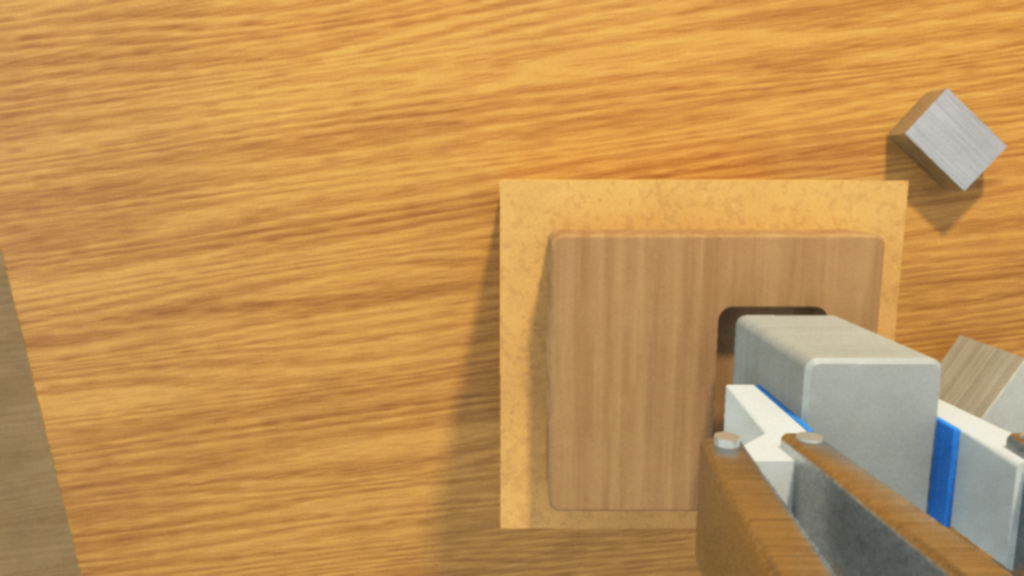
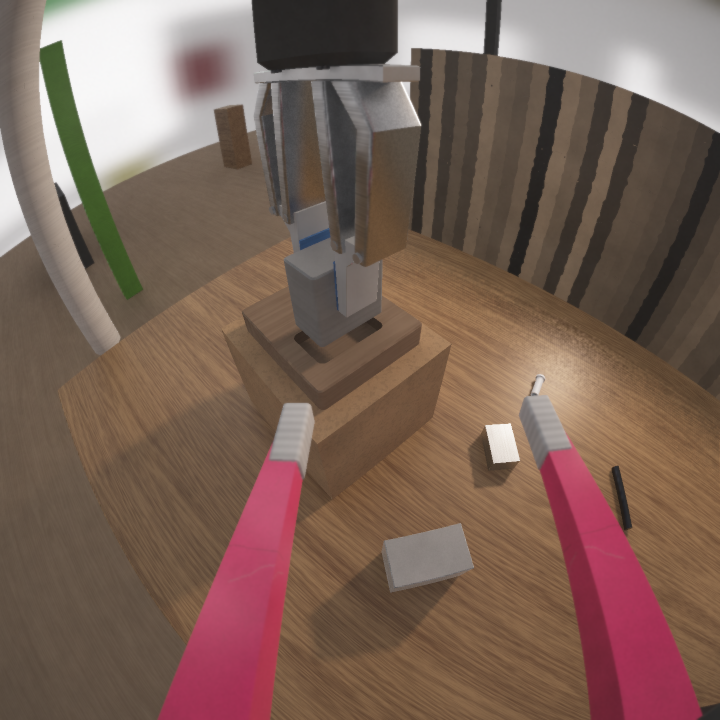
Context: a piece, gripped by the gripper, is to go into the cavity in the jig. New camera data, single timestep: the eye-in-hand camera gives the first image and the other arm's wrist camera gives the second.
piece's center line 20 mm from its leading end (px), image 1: [812, 422]
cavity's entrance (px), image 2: [338, 331]
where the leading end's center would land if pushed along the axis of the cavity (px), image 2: [340, 330]
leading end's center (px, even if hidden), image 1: [782, 397]
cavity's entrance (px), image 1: [768, 390]
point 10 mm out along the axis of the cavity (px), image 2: [337, 319]
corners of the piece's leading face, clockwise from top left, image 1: [738, 317], [835, 318], [824, 473], [730, 473]
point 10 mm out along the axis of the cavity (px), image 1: [782, 401]
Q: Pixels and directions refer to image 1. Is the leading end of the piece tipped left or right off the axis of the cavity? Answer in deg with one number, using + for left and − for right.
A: 0
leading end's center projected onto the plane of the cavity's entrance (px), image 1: [768, 386]
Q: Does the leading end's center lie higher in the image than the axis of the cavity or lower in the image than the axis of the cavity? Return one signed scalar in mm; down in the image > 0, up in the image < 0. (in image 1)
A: -1
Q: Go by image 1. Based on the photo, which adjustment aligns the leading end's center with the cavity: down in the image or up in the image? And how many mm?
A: 1 mm down
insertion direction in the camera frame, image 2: [0.02, 0.66, 0.75]
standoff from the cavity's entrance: 10 mm
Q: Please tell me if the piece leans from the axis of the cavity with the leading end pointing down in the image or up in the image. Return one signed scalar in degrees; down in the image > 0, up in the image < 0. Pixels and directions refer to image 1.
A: 0
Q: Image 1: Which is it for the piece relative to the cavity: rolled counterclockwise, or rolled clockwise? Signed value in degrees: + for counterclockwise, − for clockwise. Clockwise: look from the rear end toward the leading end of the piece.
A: 0
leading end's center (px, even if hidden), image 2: [339, 318]
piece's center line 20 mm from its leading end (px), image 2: [336, 291]
